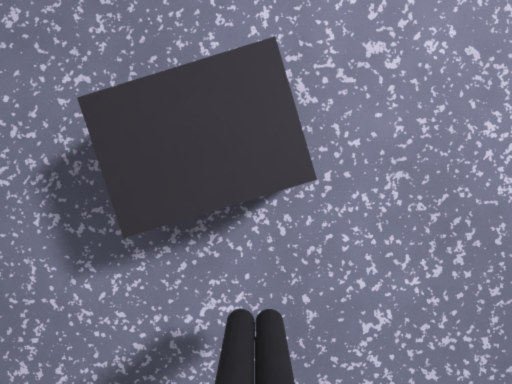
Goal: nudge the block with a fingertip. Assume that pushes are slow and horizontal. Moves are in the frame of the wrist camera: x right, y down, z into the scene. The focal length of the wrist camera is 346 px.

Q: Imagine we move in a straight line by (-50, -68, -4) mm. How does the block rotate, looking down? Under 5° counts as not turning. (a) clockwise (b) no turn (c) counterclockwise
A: a

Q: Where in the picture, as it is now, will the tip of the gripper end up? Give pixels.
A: (134, 166)

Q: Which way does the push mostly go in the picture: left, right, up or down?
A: up

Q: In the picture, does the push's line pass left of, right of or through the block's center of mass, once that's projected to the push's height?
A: Left of it

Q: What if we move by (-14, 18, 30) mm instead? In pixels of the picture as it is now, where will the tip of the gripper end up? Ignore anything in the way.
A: (228, 337)

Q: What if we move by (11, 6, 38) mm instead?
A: (276, 309)

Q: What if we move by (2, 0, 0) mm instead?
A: (260, 324)

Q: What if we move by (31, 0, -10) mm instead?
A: (331, 334)

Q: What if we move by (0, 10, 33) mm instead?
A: (255, 319)

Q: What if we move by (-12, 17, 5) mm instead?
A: (229, 359)
